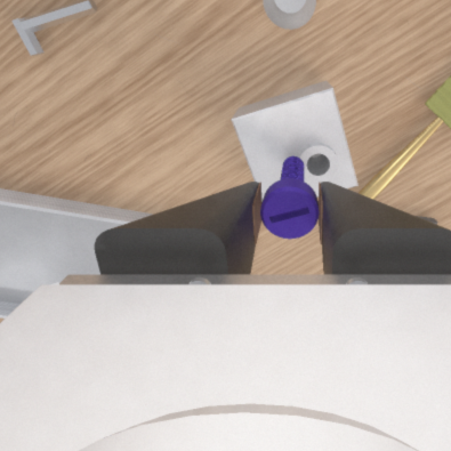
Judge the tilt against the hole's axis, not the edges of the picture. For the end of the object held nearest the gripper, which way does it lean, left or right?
left
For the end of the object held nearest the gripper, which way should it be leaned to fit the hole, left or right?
right
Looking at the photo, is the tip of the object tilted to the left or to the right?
To the right.
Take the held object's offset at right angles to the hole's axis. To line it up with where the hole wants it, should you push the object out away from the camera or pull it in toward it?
Push out
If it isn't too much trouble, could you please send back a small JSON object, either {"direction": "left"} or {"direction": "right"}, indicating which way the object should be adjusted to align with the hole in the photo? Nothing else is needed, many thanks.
{"direction": "right"}
